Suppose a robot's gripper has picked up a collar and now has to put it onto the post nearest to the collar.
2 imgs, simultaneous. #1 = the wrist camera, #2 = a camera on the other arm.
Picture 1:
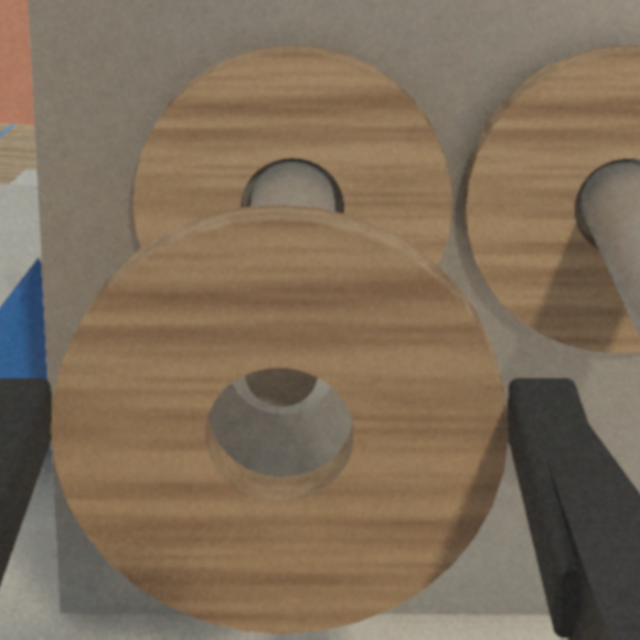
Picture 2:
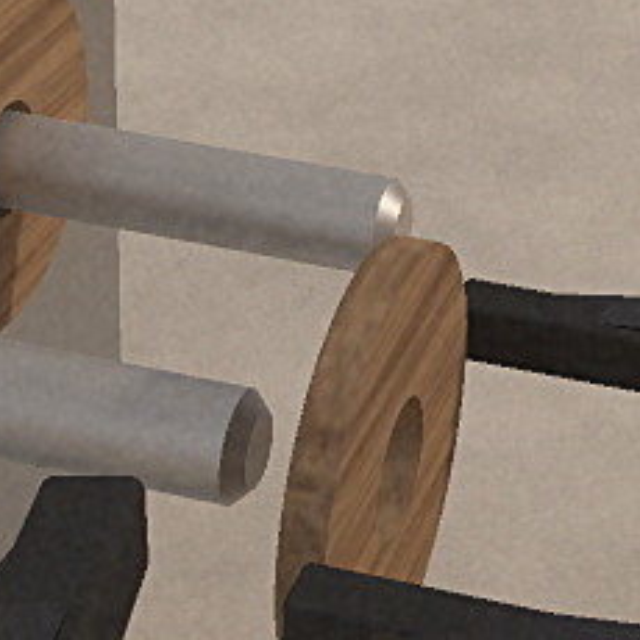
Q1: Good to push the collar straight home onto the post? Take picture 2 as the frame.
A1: Yes. It's lined up and straight, so guide it straight on.
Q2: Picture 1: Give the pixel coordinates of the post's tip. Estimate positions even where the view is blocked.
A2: [281, 373]
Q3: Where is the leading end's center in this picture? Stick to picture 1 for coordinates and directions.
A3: [281, 412]
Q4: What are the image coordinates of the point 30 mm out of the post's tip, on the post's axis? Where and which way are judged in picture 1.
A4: [271, 526]
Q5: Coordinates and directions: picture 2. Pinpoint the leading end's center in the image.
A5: [355, 461]
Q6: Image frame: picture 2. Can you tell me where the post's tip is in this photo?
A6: [259, 450]
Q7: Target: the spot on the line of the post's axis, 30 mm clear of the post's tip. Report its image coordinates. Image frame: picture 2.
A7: [542, 507]
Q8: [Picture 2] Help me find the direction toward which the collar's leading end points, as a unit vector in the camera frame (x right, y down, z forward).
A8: [-0.97, -0.15, 0.21]
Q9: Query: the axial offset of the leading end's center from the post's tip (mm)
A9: 10 mm
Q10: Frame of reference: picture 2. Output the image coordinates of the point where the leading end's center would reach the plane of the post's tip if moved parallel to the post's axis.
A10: [260, 442]
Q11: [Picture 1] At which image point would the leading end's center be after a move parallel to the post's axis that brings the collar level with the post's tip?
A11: [284, 367]
